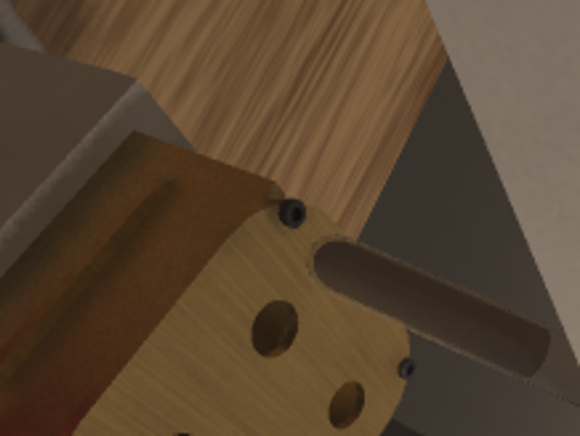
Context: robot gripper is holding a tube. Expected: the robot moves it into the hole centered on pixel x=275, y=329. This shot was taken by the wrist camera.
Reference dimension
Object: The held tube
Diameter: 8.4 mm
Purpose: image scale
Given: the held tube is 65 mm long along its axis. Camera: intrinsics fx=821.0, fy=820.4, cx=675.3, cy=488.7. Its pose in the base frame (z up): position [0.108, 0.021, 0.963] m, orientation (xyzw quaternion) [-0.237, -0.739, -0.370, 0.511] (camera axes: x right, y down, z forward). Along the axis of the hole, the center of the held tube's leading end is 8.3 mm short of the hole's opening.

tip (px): (315, 254)
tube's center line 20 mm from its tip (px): (433, 307)
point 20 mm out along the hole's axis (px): (381, 373)
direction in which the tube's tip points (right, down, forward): [-0.89, -0.41, 0.17]
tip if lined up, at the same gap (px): (318, 347)
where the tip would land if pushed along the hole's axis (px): (269, 237)
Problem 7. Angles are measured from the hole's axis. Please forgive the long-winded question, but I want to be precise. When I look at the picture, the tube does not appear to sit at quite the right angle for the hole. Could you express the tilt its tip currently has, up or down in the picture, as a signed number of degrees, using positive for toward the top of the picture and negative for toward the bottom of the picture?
+3°
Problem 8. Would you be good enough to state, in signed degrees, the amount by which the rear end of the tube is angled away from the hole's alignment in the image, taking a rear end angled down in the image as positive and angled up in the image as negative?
+3°
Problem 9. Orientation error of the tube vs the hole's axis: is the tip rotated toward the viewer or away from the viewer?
toward
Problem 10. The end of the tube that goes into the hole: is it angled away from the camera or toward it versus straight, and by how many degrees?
Toward the camera, 3°
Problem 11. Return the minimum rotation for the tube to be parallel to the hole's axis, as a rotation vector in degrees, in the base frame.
[4, 0, 0]
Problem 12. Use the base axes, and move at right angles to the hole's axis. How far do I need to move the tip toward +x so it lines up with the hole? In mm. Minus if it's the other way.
+5.2
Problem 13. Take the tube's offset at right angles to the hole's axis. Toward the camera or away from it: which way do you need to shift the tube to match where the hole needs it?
Away
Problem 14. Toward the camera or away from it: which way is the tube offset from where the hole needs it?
Toward
